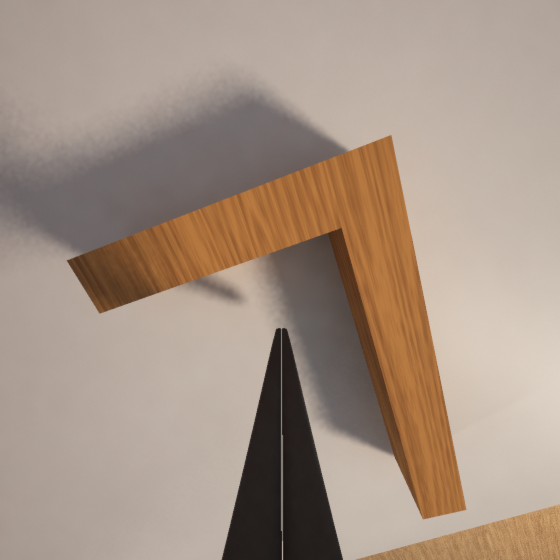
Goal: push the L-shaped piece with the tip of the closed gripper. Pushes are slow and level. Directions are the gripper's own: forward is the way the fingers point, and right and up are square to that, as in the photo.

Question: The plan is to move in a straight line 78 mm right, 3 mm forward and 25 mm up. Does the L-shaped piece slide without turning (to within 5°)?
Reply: Yes.

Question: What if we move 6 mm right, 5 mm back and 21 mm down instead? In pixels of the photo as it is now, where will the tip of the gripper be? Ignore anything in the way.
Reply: (294, 376)
